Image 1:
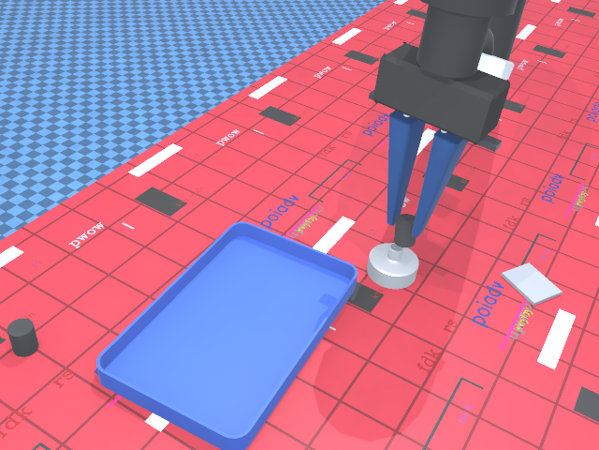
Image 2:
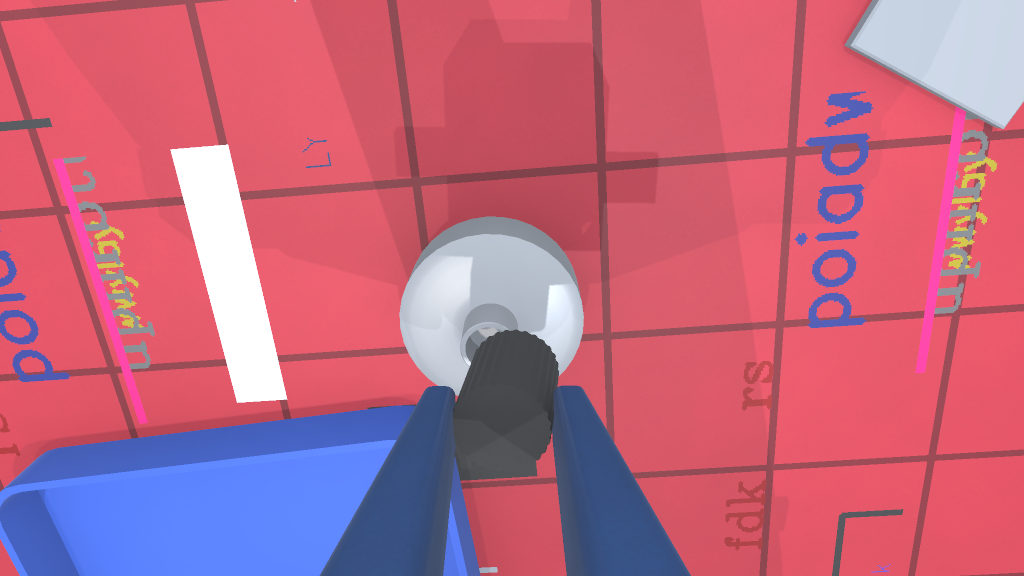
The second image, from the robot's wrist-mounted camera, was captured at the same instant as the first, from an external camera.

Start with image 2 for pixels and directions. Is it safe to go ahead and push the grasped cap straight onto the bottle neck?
Not yet. Tilt the grasped cap's rear end 6 degrees right, pivoting on its leading end. Move the grasped cap 6.4 mm left. Then guide it straight on.
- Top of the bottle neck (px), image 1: (396, 247)
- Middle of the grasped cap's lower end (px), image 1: (404, 241)
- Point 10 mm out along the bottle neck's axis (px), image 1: (398, 239)
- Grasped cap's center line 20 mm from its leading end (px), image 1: (406, 224)
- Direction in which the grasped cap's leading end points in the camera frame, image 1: [0.01, 0.82, 0.58]
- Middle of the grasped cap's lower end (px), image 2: (515, 369)
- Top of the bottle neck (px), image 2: (489, 349)
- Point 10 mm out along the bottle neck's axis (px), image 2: (487, 368)
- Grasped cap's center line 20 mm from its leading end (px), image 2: (503, 415)
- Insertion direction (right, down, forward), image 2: [0.02, -0.37, 0.93]
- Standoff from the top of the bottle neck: 10.5 mm
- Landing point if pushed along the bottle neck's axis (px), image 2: (515, 348)
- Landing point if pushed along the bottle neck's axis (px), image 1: (402, 249)
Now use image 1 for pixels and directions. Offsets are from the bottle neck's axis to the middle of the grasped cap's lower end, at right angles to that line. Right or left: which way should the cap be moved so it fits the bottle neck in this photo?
left
